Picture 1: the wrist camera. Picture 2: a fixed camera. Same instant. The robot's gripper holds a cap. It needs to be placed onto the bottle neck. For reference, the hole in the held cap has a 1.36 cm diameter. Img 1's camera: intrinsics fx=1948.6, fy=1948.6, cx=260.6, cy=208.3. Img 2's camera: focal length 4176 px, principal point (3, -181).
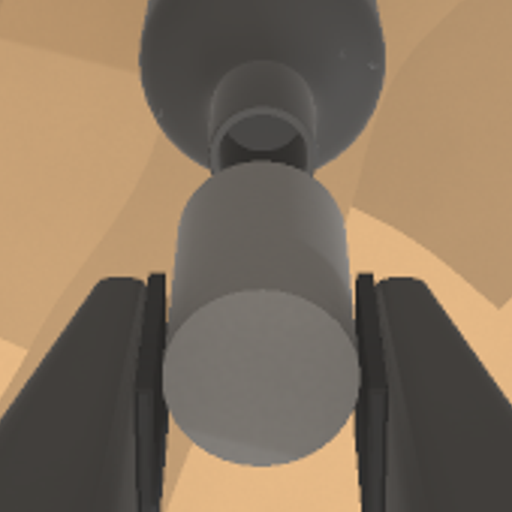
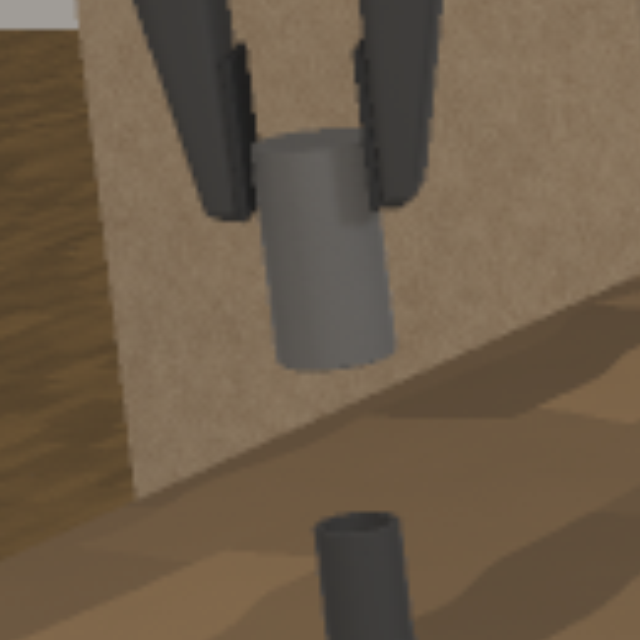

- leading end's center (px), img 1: (261, 239)
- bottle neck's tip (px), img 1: (262, 157)
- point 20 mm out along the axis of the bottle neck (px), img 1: (262, 225)
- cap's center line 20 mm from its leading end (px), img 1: (261, 324)
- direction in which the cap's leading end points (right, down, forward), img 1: [0.00, -0.38, 0.93]
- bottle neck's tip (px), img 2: (356, 522)
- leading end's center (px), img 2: (336, 356)
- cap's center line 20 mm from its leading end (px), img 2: (320, 217)
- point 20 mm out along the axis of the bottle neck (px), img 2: (340, 384)
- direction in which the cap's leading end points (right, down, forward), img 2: [0.12, 0.99, 0.09]
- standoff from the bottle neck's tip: 24.0 mm
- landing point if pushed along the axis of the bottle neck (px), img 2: (356, 522)
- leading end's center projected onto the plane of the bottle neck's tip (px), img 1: (261, 155)
